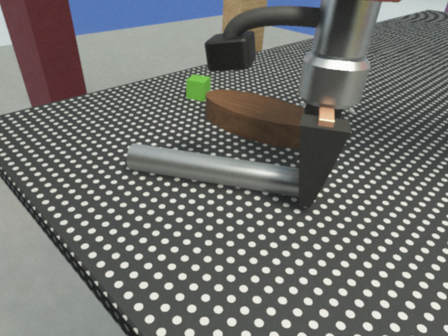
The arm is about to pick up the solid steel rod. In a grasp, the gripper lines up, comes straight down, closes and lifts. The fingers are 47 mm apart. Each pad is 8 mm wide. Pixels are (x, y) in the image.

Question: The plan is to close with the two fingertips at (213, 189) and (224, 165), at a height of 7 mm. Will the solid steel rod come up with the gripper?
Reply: Yes.
